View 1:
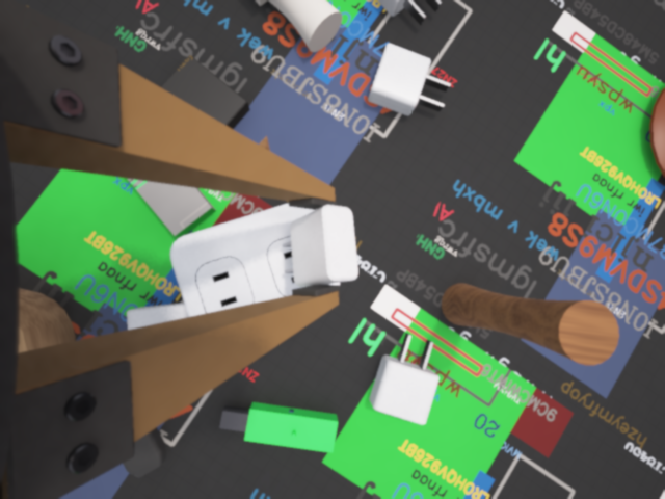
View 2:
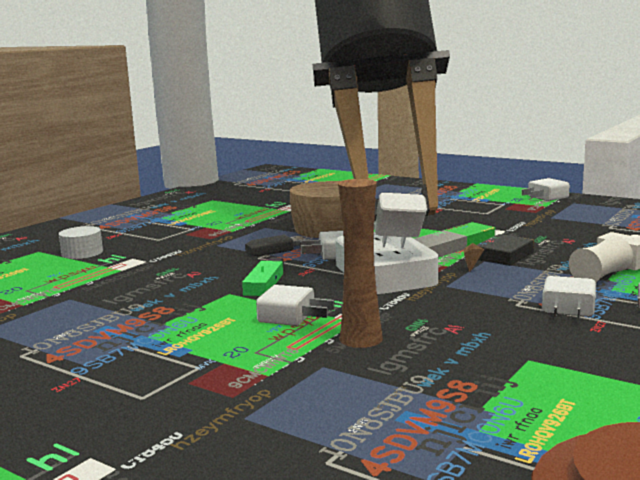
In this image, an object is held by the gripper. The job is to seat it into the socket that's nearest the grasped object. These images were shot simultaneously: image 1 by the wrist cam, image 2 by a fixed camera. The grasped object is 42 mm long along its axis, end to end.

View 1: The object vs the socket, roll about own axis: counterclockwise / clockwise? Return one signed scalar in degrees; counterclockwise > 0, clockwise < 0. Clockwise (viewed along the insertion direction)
-16
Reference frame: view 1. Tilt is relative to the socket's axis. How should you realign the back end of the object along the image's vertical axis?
Tilt it down
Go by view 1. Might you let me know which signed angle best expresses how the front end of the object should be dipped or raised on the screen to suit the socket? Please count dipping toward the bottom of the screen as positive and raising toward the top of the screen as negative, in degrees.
-8°
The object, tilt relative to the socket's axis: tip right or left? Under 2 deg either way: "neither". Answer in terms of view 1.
left
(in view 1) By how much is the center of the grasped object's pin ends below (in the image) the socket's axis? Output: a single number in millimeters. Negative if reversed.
-3.3
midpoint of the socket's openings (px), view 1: (295,265)
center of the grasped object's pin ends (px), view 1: (288,258)
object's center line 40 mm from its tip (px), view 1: (338,243)
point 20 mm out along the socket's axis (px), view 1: (294,265)
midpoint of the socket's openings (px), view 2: (388,253)
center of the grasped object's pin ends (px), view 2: (392,244)
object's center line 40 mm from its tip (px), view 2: (402,203)
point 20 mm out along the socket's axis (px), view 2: (387,224)
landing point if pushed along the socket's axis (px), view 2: (392,251)
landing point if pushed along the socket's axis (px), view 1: (288,259)
